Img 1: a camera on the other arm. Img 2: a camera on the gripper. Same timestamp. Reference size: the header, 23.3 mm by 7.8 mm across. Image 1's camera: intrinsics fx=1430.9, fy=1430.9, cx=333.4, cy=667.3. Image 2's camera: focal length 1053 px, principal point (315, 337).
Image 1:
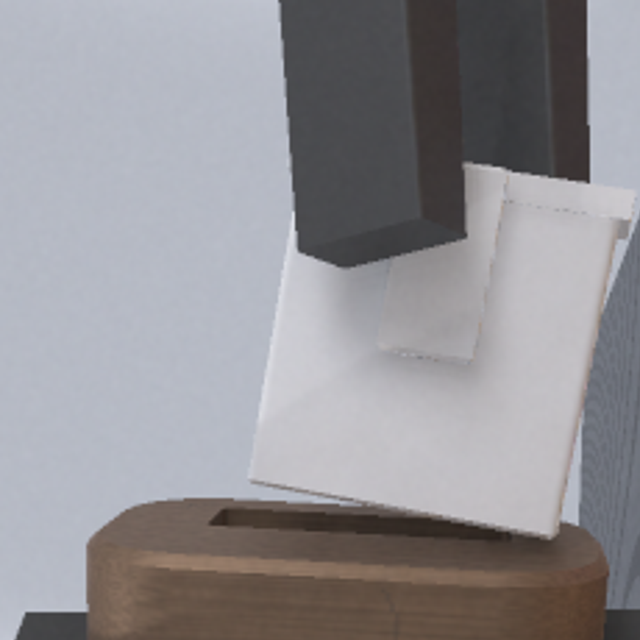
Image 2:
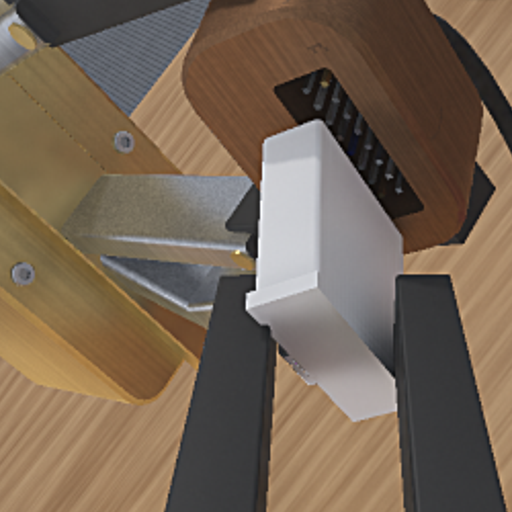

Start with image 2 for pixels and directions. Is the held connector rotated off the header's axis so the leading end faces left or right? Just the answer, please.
left

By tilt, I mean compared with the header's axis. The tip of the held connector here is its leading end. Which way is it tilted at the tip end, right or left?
left

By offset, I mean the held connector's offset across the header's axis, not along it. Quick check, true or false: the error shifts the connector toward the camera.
False

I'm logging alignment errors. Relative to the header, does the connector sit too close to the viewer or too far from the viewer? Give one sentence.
It sits too far from the viewer.

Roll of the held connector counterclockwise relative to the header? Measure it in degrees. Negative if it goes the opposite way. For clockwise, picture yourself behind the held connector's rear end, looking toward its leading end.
-5.0

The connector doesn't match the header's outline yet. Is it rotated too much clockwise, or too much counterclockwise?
It's rotated too much clockwise.

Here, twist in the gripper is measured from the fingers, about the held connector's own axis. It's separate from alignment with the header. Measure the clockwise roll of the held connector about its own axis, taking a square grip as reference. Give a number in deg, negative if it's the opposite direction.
-26.6
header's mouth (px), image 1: (361, 523)
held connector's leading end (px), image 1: (403, 510)
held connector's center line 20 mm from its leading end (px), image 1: (454, 239)
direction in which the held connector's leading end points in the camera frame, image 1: [-0.18, 0.97, 0.15]
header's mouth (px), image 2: (351, 151)
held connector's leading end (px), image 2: (336, 190)
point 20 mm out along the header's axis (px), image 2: (316, 280)
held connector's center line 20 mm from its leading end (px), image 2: (336, 326)
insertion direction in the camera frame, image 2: [0.21, -0.78, 0.58]
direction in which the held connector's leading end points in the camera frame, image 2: [0.01, -0.82, 0.58]
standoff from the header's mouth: 1.9 mm
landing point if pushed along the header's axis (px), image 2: (339, 179)
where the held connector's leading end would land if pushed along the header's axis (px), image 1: (402, 535)

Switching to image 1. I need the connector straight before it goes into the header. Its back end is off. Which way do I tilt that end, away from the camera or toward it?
Toward the camera.

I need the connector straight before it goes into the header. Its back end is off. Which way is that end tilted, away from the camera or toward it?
Away from the camera.
